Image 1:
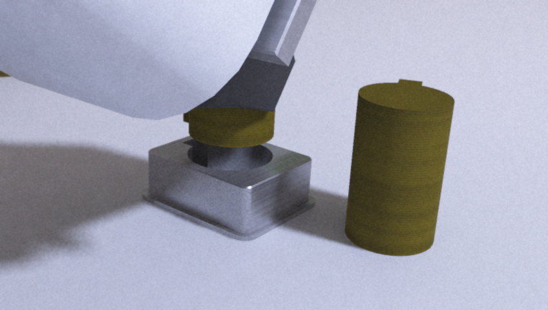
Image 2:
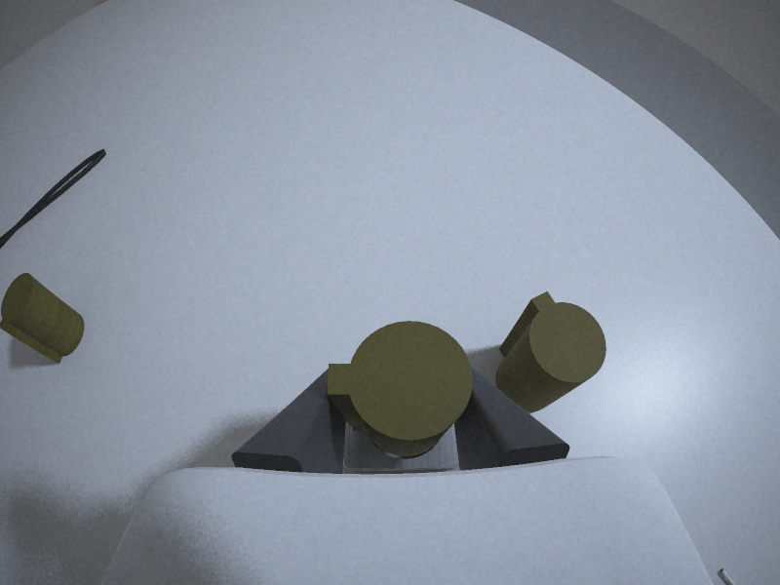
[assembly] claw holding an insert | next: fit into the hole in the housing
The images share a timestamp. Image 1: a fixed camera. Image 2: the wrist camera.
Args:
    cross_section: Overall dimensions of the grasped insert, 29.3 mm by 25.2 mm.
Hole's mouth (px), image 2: (405, 419)
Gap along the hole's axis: 6.9 mm
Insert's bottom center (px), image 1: (231, 132)
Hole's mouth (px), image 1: (230, 154)
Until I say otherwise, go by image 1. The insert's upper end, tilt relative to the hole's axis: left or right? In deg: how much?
0 deg
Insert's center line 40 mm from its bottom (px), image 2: (410, 379)
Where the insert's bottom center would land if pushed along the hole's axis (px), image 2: (405, 419)
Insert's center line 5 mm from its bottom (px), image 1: (231, 116)
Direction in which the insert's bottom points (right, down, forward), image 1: [-0.05, 0.93, 0.36]
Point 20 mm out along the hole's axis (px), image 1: (232, 89)
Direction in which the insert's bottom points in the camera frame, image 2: [0.01, 0.49, 0.87]
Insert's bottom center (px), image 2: (405, 415)
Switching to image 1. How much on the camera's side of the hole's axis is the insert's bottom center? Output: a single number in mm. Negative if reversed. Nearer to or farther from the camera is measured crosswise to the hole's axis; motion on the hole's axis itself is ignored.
-0.1
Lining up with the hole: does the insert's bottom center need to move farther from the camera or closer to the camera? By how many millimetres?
Closer, 0.1 mm
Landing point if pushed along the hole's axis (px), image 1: (230, 153)
